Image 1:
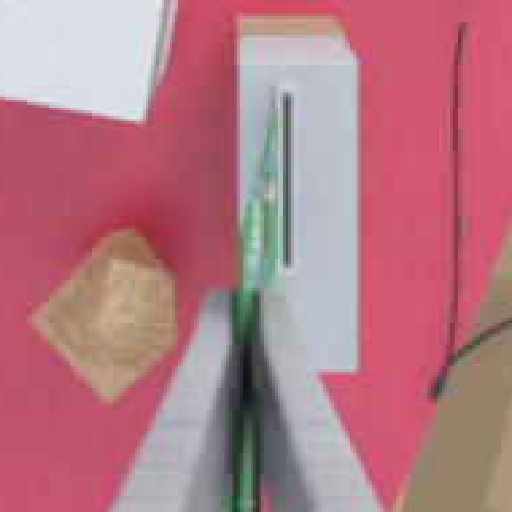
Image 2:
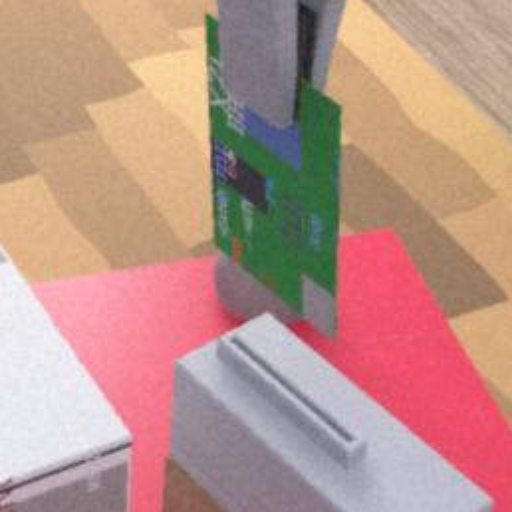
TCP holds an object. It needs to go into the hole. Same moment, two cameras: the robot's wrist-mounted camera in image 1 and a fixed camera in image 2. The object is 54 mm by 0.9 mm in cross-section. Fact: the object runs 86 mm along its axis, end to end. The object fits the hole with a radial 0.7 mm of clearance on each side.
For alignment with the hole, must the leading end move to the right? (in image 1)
yes

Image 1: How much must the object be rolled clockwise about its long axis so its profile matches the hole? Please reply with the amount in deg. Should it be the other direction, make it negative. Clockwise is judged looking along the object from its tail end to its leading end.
0

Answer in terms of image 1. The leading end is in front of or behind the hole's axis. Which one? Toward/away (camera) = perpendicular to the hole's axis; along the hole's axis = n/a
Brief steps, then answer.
Image 1: leading end at x=275, y=204, hole at x=287, y=181
Image 2: leading end at x=273, y=291, hole at x=290, y=387
Let g be the gap along the axis, d the offset away from image 1's camera, and s the offset to the right in image 1
s ≈ -4.1 mm
In image 1 it looks 5.5 mm out along the axis: 0.33 g + 0.94 d + 0.02 s = 5.5
In image 2 it looks 26.8 mm out along the axis: 0.72 g - 0.42 d + 0.55 s = 26.8
Solving: g = 36.4 mm, d = -6.8 mm
Answer: in front

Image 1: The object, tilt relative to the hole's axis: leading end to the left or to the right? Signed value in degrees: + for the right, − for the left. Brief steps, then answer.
Leading end at x=275, y=204
50 mm back along its center line: x=259, y=290
If it were straight, that would be at x=283, y=291
The difference has a component of 24.0 px to the left
At about 4.59 px/mm, that's 24.0 / 4.59 = 5.2 mm
Its tail end leans asin(5.2 / 50) = 6° that way, so its leading end points to the right
Answer: +6

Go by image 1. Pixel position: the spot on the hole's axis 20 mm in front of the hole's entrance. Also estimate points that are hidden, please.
x=290, y=205

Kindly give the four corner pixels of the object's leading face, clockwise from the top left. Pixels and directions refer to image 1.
x=274, y=111, x=277, y=111, x=277, y=297, x=274, y=297

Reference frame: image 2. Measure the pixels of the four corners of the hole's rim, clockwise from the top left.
x=229, y=338, x=235, y=335, x=354, y=438, x=349, y=441

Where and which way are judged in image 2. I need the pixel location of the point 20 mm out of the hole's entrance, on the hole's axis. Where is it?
x=295, y=338

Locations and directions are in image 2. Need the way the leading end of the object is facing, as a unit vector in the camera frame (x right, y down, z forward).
[0.00, 0.78, 0.62]

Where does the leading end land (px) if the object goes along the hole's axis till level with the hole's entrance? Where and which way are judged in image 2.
x=264, y=381

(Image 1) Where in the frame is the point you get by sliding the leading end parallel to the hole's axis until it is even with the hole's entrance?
x=271, y=161

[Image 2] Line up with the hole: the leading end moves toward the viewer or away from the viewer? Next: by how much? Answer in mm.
1.1 mm toward
